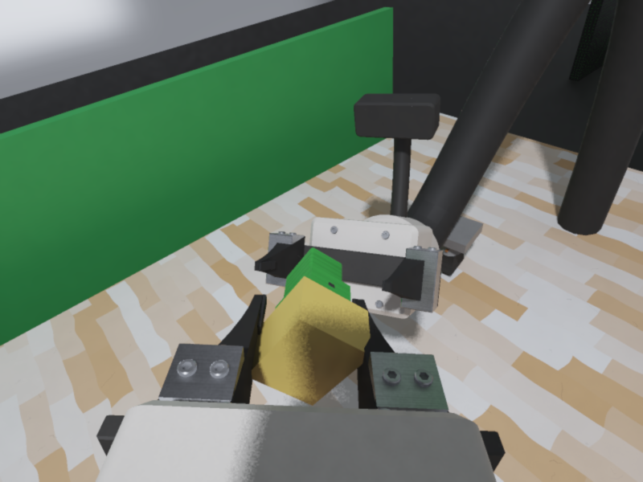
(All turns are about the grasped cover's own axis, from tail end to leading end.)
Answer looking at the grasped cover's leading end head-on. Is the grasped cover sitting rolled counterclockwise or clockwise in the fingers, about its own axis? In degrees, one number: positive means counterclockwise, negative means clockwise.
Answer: 32
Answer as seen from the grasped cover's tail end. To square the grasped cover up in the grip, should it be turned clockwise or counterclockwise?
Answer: Counterclockwise
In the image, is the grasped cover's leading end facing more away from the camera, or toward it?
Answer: Away
